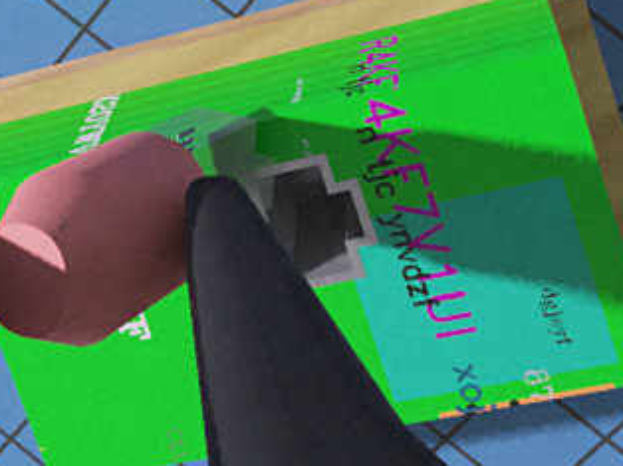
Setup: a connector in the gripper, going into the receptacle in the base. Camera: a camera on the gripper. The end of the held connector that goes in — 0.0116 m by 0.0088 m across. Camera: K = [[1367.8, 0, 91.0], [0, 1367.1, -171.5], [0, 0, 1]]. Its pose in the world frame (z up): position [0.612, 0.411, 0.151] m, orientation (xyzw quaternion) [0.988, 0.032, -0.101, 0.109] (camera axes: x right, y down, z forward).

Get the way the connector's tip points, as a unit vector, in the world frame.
[0.33, -0.15, -0.93]

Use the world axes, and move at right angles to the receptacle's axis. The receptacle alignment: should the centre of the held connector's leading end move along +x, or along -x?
+x

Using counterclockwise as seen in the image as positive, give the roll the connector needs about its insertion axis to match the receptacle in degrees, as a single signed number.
20

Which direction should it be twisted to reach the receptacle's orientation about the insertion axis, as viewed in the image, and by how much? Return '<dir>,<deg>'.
counterclockwise,20

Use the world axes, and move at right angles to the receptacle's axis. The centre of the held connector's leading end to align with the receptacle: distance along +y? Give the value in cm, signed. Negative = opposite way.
-0.58

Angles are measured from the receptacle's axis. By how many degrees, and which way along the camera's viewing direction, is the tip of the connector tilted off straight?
7° away from the camera

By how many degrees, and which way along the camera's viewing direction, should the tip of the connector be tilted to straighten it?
7° toward the camera

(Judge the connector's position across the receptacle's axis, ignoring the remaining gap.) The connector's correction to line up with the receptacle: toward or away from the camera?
Away

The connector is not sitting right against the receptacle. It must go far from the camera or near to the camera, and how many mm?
Far from the camera, by 5.0 mm.

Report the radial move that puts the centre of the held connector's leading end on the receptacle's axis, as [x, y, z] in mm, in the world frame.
[8.3, -5.8, 0.0]

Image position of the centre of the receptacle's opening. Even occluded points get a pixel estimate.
(303, 224)

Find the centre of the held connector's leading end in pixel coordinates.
(223, 169)

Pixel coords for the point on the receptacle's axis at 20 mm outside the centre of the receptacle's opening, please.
(290, 336)

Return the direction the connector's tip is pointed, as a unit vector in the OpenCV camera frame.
[0.51, -0.02, 0.86]

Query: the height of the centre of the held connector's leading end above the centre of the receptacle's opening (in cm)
0.20 cm

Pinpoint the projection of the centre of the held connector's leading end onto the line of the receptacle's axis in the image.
(302, 234)

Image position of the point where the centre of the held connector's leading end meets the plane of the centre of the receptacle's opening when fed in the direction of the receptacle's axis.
(225, 160)
